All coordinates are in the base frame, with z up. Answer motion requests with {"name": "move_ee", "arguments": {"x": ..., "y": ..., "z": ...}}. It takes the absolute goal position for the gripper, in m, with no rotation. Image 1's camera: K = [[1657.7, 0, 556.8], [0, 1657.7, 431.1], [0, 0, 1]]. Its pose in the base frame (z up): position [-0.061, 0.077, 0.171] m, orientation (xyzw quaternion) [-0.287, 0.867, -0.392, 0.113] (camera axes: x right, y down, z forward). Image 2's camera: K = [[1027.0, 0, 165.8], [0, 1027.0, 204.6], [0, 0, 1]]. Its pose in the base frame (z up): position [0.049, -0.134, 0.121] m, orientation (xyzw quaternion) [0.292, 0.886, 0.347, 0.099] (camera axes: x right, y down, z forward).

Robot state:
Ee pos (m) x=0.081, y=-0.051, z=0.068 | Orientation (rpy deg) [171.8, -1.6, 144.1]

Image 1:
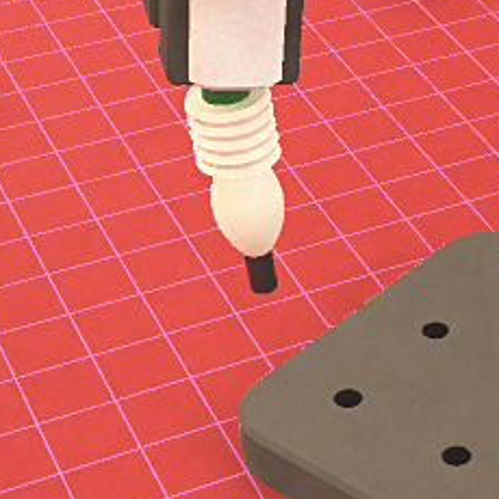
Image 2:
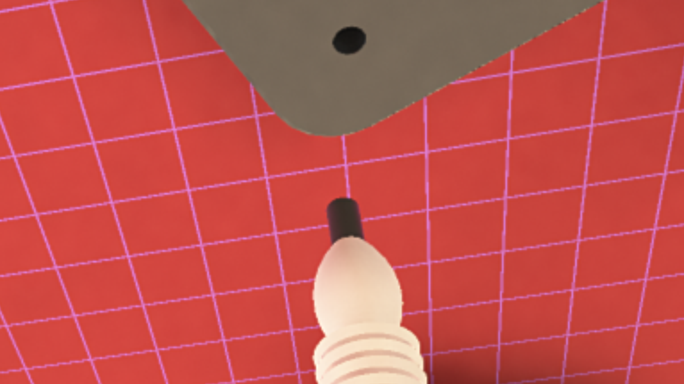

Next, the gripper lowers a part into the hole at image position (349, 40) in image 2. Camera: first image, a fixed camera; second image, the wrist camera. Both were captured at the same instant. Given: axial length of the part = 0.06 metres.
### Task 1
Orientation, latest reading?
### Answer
[171.8, -1.6, 144.1]
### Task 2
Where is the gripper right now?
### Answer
x=0.081, y=-0.051, z=0.068
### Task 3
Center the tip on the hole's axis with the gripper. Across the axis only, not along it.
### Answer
{"name": "move_ee", "arguments": {"x": 0.073, "y": -0.057, "z": 0.068}}
